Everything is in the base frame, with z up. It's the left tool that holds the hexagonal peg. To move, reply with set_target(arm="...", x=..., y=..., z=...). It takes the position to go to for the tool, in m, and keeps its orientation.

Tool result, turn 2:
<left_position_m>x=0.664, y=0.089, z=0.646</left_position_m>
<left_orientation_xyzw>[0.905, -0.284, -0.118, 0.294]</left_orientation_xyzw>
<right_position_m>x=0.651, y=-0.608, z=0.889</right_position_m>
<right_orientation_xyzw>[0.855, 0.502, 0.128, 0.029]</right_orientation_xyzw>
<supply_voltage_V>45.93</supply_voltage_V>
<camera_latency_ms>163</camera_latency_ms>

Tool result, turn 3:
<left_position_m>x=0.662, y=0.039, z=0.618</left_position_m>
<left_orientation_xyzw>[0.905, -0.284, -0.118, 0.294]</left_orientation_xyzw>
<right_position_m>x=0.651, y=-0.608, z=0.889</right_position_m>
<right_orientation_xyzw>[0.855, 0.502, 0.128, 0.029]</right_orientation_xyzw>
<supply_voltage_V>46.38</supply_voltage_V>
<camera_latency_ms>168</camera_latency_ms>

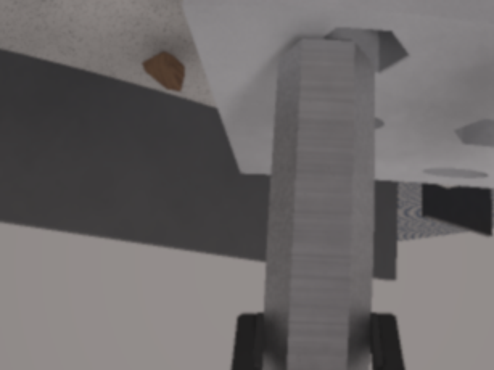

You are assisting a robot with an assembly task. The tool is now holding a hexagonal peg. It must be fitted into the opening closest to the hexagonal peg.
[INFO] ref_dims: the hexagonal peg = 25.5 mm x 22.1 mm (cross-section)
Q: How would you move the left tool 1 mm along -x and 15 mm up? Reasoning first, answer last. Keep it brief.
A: Now at x=0.662, y=0.039, z=0.618
Move by x=-0.001, y=0.000, z=0.015
x: 0.662 - 0.001 = 0.661
y: 0.039 + 0.000 = 0.039
z: 0.618 + 0.015 = 0.633
Final answer: set_target(arm="left", x=0.661, y=0.039, z=0.633)
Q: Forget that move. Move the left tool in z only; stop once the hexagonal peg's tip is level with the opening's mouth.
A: set_target(arm="left", x=0.662, y=0.039, z=0.616)
